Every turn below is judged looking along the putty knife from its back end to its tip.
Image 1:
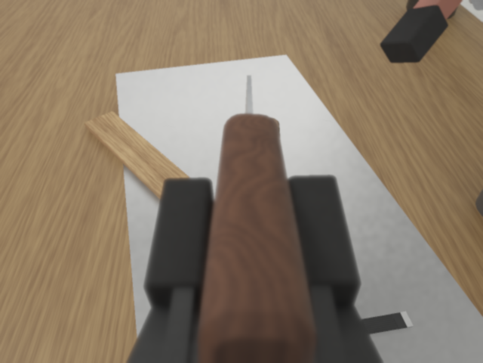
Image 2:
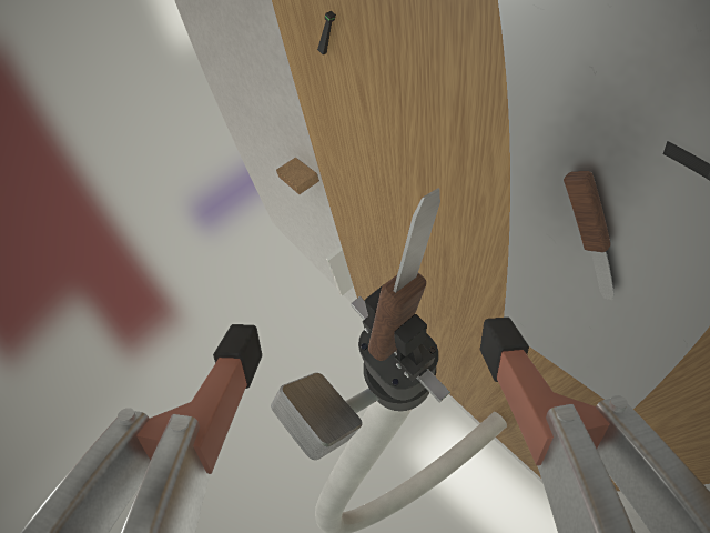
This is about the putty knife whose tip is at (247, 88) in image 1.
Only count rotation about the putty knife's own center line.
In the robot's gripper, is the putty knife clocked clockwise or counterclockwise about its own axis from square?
Clockwise
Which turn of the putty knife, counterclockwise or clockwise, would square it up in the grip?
Counterclockwise
